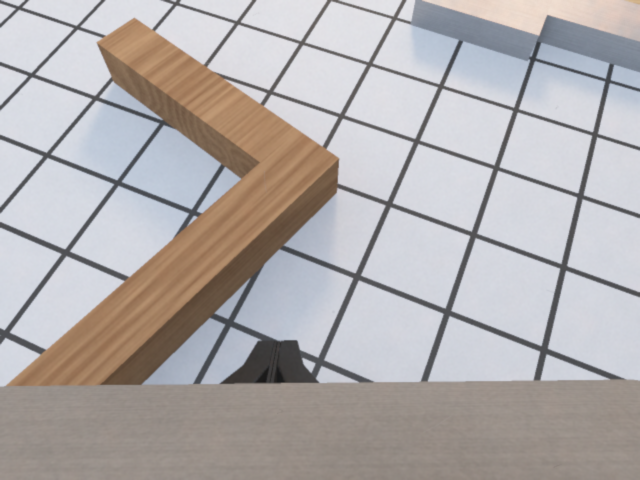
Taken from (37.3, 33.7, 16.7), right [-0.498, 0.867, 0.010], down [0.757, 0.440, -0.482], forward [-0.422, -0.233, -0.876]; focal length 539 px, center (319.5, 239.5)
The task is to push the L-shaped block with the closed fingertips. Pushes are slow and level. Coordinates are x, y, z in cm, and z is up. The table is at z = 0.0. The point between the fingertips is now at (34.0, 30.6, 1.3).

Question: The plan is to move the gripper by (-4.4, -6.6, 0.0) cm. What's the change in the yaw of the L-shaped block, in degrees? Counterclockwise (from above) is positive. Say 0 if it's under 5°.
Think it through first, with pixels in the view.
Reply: The push goes from (278, 365) to (185, 164).
In the view, it goes mostly up.
The center of mass is at (195, 196). Projected to the push's height, it's at (194, 191).
The push's line passes through the center of mass.
Pushing up, through the center of mass, slides it with almost no turn.
Answer: 0
